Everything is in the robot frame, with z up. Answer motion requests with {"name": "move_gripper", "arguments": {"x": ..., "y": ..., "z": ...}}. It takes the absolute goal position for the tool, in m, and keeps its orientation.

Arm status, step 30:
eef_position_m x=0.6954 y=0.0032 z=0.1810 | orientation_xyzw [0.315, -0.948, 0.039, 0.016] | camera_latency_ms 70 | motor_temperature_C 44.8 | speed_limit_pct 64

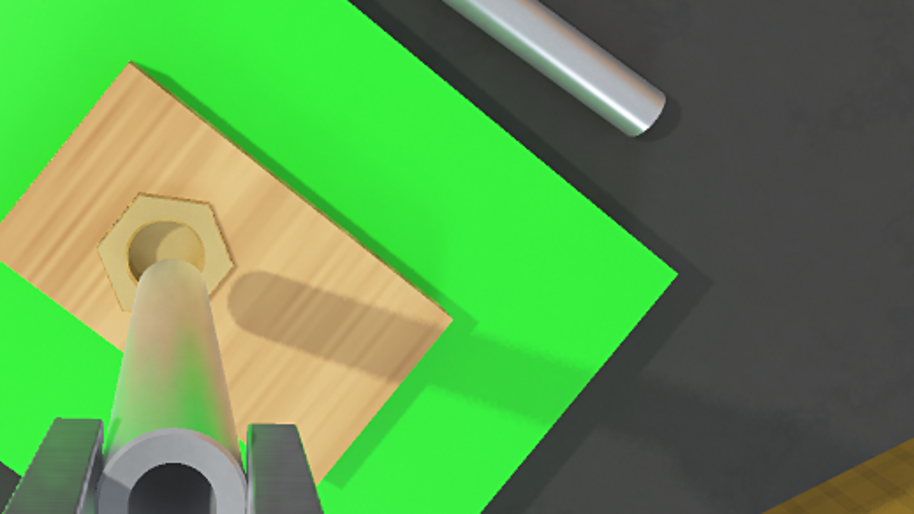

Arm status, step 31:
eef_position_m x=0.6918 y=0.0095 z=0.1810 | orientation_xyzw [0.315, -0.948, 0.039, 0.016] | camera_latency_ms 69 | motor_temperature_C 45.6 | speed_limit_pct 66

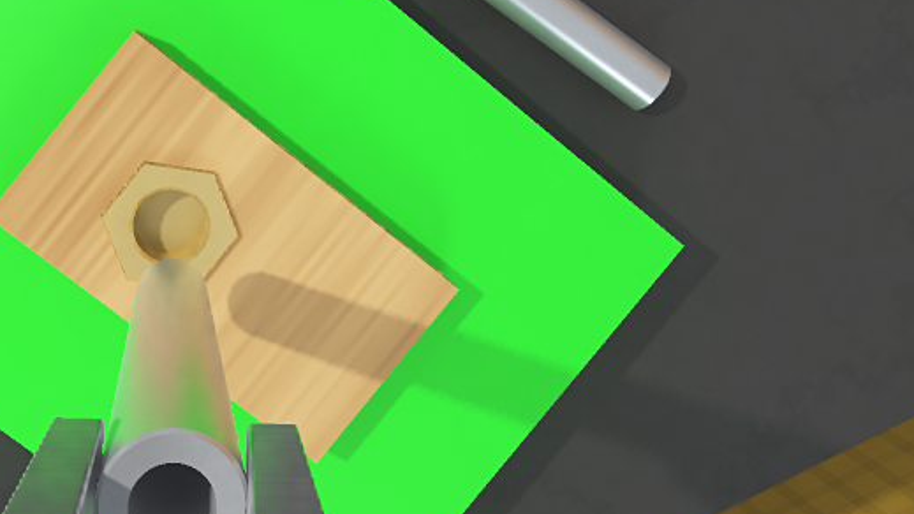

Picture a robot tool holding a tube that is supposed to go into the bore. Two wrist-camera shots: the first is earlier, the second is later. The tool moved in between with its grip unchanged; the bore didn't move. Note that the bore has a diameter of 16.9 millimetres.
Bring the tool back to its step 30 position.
{"name": "move_gripper", "arguments": {"x": 0.6954, "y": 0.0032, "z": 0.1810}}
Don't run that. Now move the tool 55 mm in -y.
{"name": "move_gripper", "arguments": {"x": 0.6918, "y": -0.0455, "z": 0.1810}}
